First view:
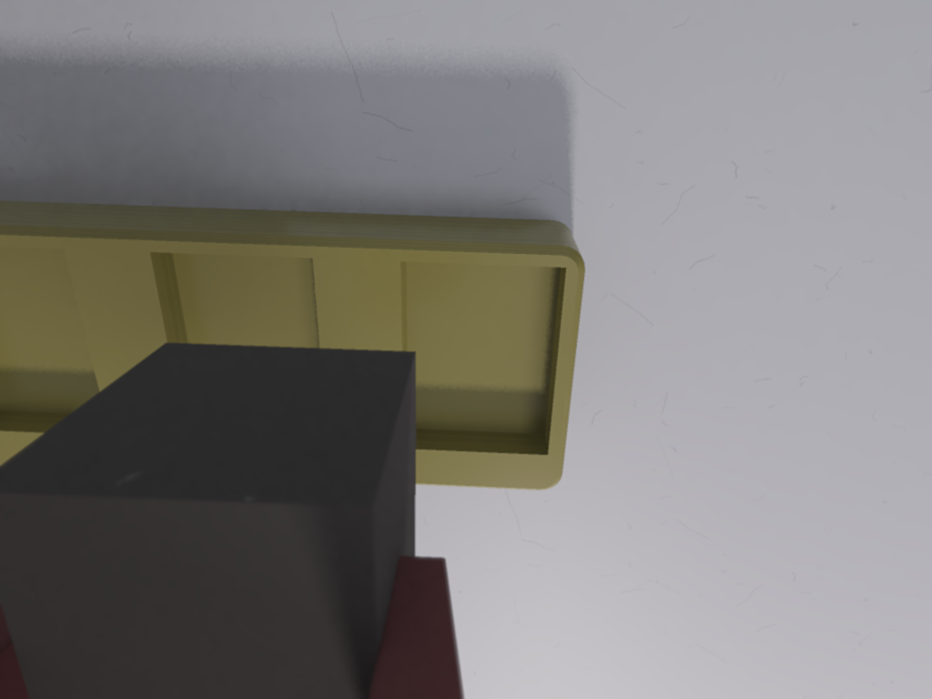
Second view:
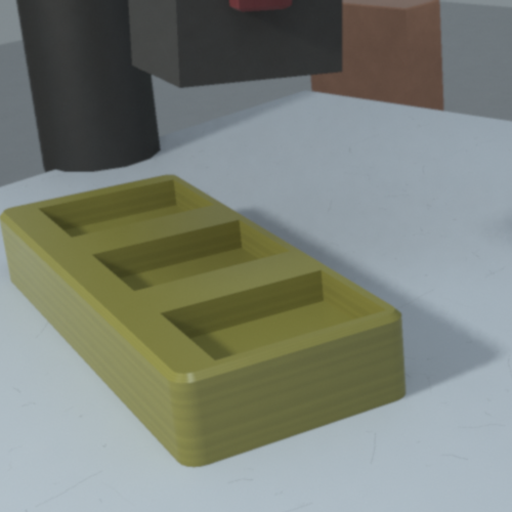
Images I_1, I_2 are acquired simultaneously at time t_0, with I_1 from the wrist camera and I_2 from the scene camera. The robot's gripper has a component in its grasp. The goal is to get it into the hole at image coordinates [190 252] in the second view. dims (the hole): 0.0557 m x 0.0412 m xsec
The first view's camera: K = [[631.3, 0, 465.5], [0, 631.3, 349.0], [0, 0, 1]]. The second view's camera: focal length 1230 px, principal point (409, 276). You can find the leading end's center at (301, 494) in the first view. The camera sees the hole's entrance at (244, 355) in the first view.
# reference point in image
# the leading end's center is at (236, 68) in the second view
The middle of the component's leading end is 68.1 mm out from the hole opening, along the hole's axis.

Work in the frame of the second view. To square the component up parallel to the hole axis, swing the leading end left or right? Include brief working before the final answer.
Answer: Leading end at (236, 68)
10 mm back along its center line: (235, 35)
If it were straight, that would be at (233, 35)
The difference has a component of 2.4 px right
At about 3.36 px/mm, that's 2.4 / 3.36 = 0.7 mm
Its tail end leans asin(0.7 / 10) = 4° that way, so its leading end points left
Answer: right
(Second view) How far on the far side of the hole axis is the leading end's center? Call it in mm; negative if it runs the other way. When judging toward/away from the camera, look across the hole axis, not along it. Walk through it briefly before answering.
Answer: The second view: leading end at (236, 68), hole at (190, 252)
The first view: leading end at (301, 494), hole at (244, 355)
Let g be the gap along the axis, d the offset away from the second view's camera, and s the offset to the right in the second view
s ≈ 21.3 mm
In the second view it looks 53.6 mm out along the axis: 0.94 g + 0.34 d - 0.01 s = 53.6
In the first view it looks 21.1 mm across the axis (right is positive): -0.95 d - 0.31 s = 21.1
Solving: g = 67.8 mm, d = -29.2 mm
Answer: -29.2
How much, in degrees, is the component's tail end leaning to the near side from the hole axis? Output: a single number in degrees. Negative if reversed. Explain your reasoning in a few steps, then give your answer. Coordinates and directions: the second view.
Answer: If it were straight, the component would be seen about 78° from end-on
It's seen about 79° from end-on
Its tail end leans 79 - 78 = 1° to the far side, so its leading end points to the near side
Answer: -1
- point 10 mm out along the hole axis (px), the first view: (230, 372)
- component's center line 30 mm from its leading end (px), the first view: (235, 637)
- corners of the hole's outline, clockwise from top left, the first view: (149, 252), (312, 258), (327, 445), (185, 439)
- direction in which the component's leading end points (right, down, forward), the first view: [0.02, -0.36, 0.93]
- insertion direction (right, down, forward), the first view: [0.04, -0.42, 0.90]
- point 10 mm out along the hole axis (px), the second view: (186, 225)
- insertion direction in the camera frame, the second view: [0.05, 0.93, 0.38]
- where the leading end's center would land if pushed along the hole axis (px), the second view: (258, 277)
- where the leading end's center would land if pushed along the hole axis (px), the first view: (373, 330)
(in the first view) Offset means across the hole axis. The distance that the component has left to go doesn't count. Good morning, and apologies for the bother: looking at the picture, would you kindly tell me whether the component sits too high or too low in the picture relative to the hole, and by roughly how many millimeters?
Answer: Too high, by 7.9 mm
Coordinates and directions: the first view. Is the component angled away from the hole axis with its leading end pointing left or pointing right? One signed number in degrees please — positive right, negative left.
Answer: -1
